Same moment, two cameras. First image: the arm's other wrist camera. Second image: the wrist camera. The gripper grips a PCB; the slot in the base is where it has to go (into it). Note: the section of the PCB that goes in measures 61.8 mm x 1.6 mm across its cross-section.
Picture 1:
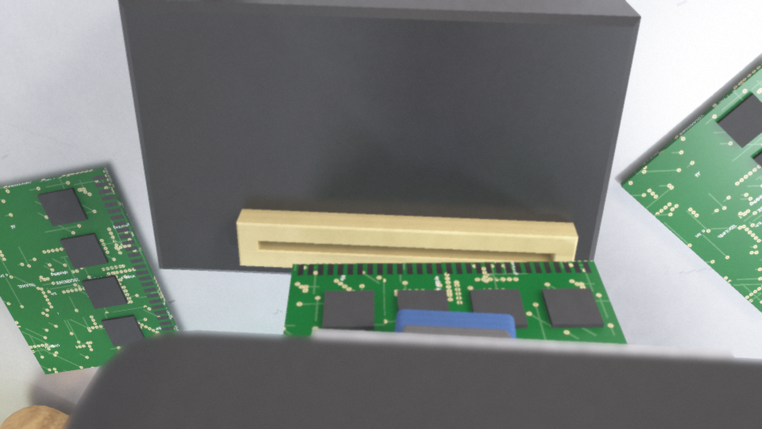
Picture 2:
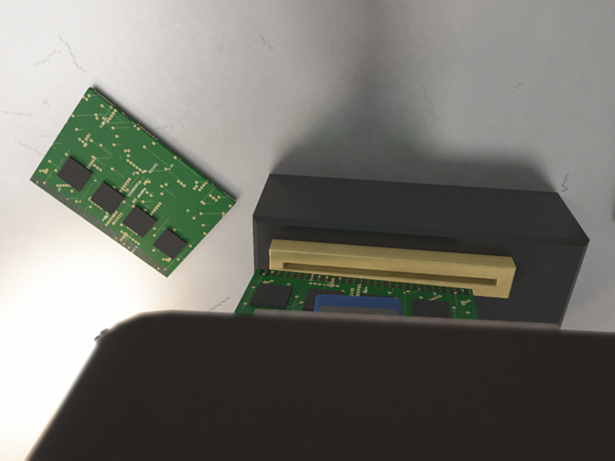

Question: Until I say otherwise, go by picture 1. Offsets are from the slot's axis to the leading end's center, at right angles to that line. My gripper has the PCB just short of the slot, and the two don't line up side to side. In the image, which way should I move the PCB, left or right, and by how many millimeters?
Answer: Left, 8 mm

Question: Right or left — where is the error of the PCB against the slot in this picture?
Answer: Right

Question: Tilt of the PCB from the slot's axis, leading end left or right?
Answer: left

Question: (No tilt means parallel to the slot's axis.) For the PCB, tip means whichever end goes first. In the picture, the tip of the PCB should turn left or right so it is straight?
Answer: right

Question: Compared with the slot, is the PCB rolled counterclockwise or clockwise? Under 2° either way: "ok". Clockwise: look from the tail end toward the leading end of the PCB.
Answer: ok

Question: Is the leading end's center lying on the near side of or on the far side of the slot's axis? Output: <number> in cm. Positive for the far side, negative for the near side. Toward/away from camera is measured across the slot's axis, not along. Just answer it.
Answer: 0.0

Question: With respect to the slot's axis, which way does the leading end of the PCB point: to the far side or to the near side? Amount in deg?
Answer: 5° to the near side

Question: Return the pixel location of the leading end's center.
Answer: [443, 264]

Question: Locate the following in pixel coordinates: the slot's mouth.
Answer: [405, 252]

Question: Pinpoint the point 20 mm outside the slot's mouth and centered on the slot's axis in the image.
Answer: [403, 309]

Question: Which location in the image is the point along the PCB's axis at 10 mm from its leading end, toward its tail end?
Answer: [447, 296]

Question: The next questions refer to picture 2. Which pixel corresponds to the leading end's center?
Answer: [361, 280]

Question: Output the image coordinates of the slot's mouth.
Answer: [388, 274]

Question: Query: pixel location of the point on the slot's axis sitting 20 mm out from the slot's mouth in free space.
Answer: [390, 317]

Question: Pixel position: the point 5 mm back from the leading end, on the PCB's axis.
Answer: [359, 289]

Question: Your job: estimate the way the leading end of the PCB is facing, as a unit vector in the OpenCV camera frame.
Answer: [0.17, -0.41, 0.89]

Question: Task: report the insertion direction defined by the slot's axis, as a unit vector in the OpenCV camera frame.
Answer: [0.11, -0.50, 0.86]

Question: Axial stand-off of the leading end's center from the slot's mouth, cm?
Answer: 0.4 cm

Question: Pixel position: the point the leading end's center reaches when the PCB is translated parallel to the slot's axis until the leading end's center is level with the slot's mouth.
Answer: [361, 272]

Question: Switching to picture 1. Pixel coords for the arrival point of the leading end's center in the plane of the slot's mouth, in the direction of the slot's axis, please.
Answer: [443, 254]

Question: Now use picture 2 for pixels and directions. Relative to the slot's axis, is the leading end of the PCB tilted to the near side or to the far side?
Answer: far side

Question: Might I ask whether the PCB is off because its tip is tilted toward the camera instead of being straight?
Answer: No
